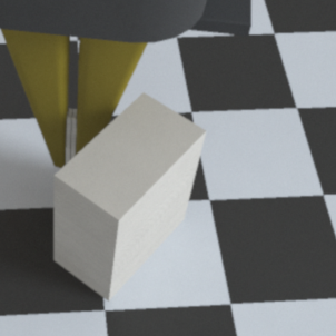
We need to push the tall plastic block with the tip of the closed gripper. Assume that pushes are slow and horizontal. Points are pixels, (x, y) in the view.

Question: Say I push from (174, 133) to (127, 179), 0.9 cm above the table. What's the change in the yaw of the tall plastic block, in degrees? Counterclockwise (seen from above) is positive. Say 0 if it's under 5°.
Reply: 10
